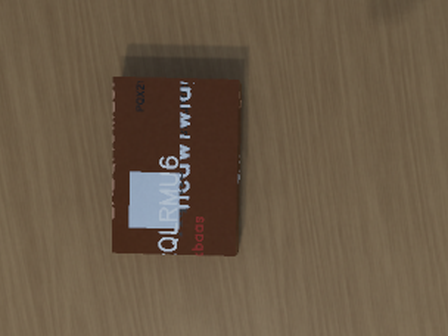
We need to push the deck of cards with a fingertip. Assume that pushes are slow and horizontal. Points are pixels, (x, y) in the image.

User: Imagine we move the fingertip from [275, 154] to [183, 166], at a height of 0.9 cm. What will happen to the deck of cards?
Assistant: It slides along with almost no turn.
